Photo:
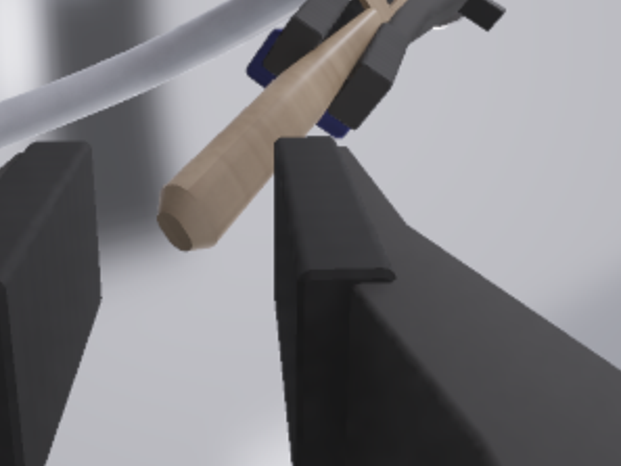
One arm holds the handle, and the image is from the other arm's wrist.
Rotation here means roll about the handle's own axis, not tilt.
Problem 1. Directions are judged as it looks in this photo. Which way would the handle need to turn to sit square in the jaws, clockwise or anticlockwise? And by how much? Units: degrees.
26° anticlockwise
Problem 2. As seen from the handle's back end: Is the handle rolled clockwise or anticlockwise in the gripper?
anticlockwise
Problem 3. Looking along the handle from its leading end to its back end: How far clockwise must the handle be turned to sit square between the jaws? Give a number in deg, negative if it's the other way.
-26
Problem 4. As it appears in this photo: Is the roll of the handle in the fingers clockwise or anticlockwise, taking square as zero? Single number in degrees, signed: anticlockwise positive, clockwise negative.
-26
